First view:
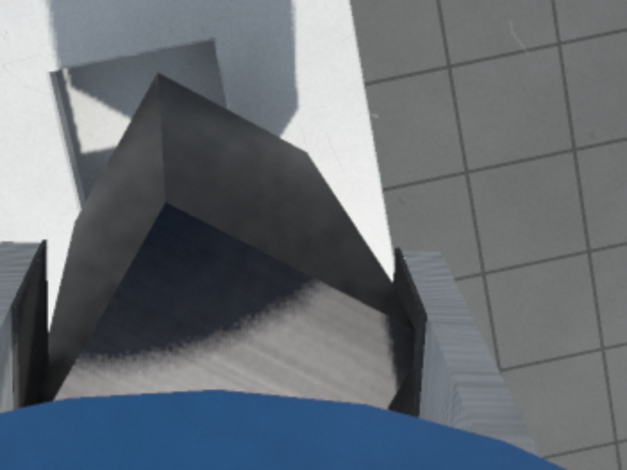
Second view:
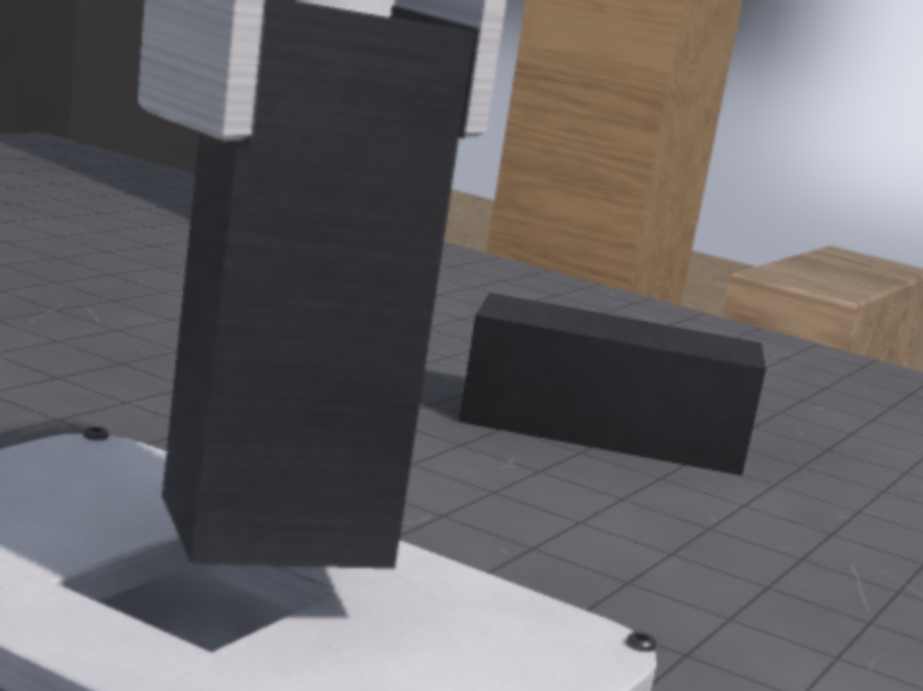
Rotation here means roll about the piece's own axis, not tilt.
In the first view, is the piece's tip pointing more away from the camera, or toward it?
away
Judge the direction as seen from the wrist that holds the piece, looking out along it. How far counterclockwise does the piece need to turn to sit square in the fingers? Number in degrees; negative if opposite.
+27.7
